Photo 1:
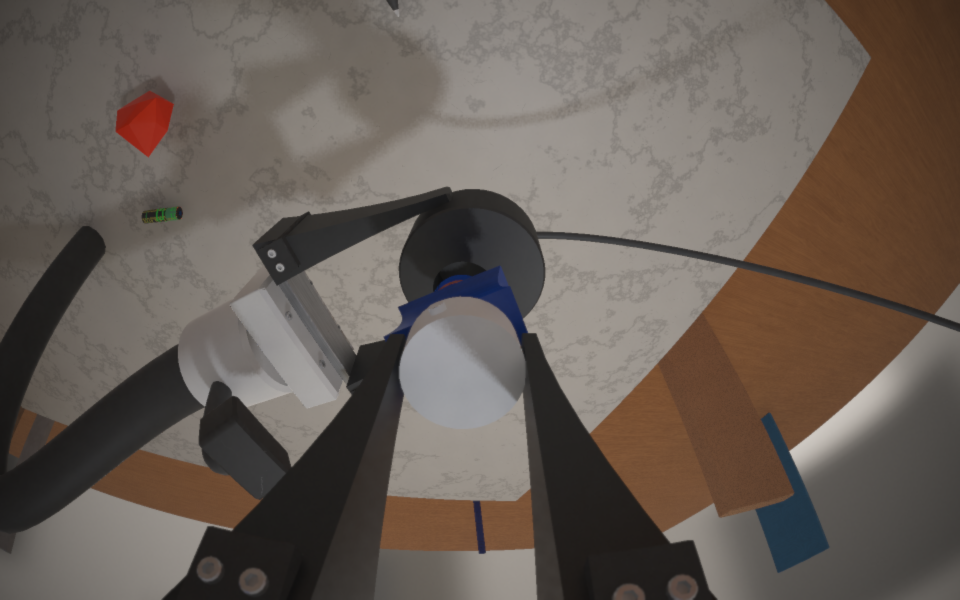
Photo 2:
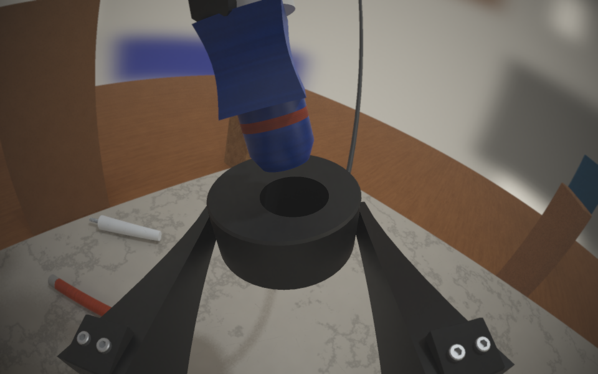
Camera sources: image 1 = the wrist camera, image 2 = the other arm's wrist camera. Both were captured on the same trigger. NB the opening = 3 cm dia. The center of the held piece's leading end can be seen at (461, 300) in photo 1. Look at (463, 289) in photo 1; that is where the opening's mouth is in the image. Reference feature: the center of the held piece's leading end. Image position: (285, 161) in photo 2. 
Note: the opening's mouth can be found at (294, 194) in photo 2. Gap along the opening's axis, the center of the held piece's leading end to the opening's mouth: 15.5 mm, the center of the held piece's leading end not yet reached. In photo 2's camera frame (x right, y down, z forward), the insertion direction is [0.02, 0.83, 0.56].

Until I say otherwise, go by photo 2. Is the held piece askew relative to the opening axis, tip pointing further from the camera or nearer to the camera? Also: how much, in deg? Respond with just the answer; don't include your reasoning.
Nearer, 9°
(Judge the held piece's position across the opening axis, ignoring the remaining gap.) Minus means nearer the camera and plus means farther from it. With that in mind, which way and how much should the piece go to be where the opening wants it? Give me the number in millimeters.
-1 mm
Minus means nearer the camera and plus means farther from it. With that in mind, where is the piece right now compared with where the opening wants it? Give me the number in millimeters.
+1 mm
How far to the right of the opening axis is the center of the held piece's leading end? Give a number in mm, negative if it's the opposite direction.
-3
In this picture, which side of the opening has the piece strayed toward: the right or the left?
It has strayed toward the left.
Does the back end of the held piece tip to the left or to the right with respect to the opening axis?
Left
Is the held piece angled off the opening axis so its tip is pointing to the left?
No
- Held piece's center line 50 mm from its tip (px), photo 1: (462, 341)
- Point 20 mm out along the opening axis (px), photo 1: (461, 311)
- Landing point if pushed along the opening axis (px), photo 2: (287, 193)
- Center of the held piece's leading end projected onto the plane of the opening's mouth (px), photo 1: (463, 283)
